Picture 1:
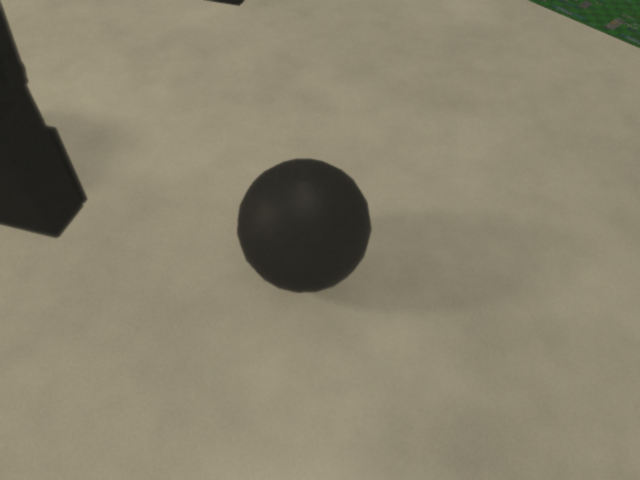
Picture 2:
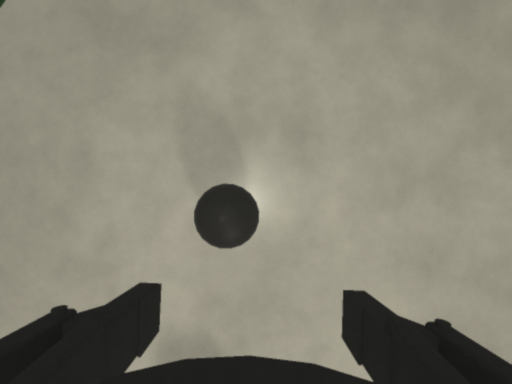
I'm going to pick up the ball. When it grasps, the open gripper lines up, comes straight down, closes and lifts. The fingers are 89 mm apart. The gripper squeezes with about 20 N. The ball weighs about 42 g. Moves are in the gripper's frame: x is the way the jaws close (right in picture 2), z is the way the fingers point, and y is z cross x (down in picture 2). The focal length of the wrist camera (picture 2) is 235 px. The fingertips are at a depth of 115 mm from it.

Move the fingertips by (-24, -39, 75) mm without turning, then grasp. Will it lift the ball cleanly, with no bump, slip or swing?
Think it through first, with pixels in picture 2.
Open fingertips: (170, 213) and (279, 217)
Their height above the table: 22 mm
Way in: clear.
The fingers overlap it by 29 mm from their tips.
Width at the pads: 51 mm
Once gripped, the pads press on it head-on.
Weight: about 42 g
Center of mass: (227, 215), 1 mm horizontally from the middle of where it's gripped
The pads can hold that.
Answer: Yes

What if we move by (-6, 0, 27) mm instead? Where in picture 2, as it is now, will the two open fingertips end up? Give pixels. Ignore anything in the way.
(168, 285) and (315, 290)

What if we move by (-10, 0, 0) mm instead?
(139, 306) and (320, 312)
